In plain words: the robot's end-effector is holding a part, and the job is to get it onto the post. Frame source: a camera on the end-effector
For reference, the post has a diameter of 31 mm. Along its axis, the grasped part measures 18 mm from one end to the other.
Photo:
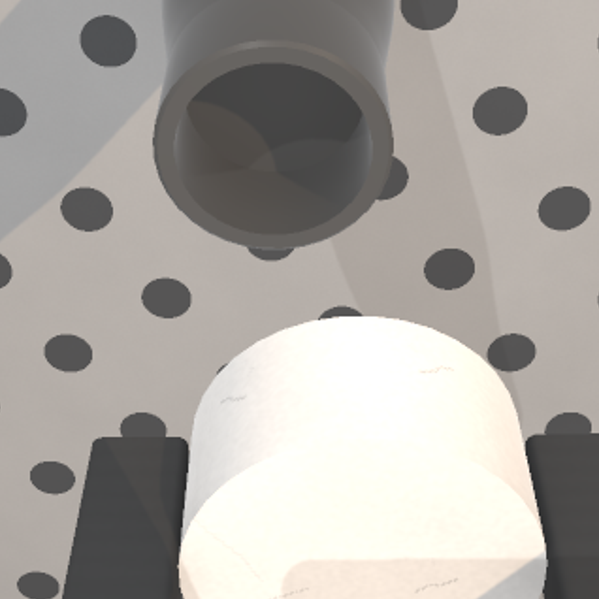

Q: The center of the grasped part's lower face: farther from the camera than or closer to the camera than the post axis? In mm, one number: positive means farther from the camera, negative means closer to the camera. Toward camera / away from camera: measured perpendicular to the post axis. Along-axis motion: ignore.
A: 15

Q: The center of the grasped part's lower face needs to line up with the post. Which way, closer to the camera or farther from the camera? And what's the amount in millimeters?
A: Closer, 15 mm

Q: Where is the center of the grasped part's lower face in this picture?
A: [355, 444]

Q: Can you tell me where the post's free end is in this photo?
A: [273, 152]

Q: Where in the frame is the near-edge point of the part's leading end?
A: [356, 314]

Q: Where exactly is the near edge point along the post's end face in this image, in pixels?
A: [269, 46]

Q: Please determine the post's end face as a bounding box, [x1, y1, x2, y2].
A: [157, 46, 389, 248]

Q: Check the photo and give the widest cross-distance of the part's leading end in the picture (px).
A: 326 px

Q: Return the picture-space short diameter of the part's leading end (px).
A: 242 px

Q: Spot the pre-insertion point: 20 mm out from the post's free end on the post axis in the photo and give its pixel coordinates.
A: [270, 239]

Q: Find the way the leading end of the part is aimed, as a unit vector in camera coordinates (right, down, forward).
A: [0.00, -0.54, 0.84]

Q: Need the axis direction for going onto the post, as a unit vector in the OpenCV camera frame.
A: [0.00, -0.54, 0.84]

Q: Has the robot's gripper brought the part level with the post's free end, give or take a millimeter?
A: No

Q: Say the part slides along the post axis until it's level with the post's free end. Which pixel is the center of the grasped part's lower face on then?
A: [344, 250]

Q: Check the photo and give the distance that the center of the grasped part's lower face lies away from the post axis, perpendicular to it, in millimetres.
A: 18 mm
